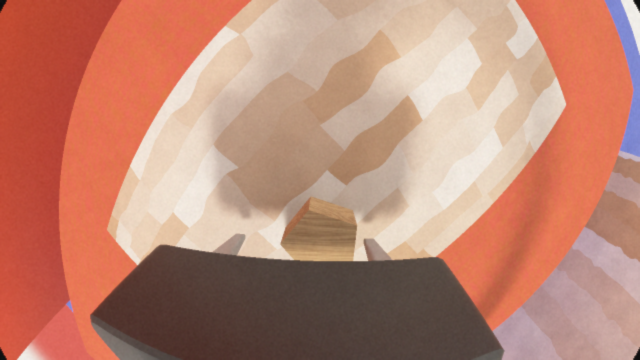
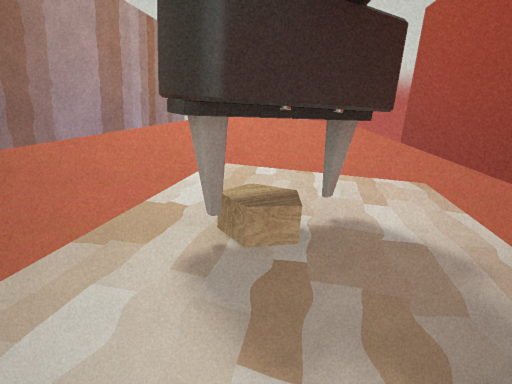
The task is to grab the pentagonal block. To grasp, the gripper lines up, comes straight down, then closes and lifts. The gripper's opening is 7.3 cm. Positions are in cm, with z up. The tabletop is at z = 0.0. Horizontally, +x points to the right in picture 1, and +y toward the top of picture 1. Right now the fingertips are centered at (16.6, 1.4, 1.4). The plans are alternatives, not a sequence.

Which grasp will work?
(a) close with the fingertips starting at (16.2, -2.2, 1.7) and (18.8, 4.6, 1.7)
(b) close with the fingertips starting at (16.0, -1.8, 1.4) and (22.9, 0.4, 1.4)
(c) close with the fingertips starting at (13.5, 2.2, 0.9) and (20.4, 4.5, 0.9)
(a)

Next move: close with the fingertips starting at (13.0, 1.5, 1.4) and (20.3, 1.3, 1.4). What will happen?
It's held firmly, and lifts cleanly.

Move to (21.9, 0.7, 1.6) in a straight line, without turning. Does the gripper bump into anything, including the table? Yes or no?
Yes
